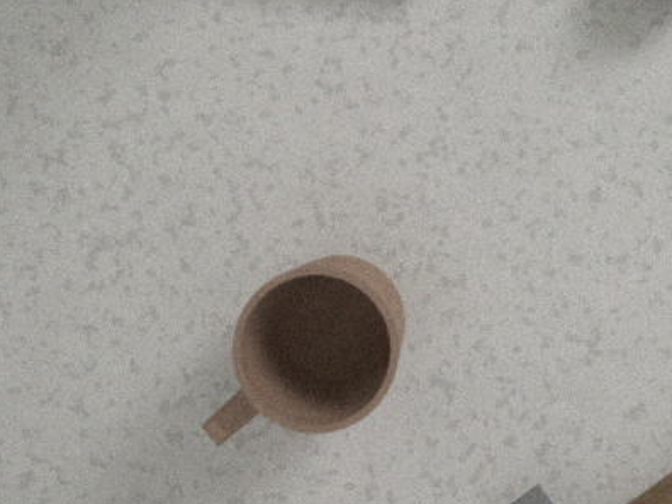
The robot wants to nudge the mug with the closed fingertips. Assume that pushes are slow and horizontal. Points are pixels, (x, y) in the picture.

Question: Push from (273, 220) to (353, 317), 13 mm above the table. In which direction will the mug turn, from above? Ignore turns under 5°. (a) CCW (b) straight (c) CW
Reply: c
